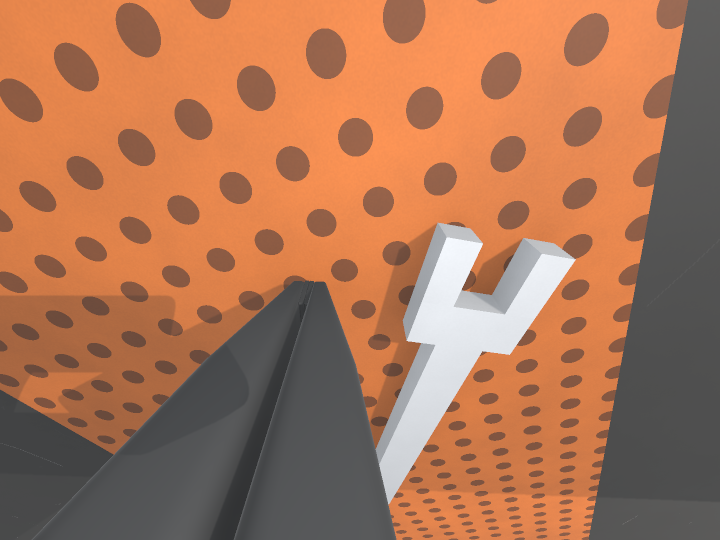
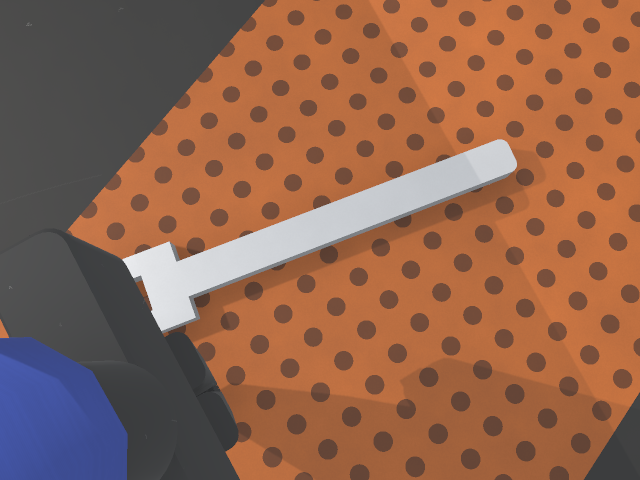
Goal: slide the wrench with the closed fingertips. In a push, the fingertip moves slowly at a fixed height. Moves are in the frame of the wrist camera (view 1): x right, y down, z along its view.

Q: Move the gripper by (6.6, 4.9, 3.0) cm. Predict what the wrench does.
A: It slides, and turns clockwise by about 15° (seen from above).

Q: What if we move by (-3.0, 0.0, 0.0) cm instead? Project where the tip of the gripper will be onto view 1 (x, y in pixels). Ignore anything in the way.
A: (236, 297)

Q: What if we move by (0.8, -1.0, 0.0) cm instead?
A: (331, 273)

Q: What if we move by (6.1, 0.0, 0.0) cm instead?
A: (462, 297)
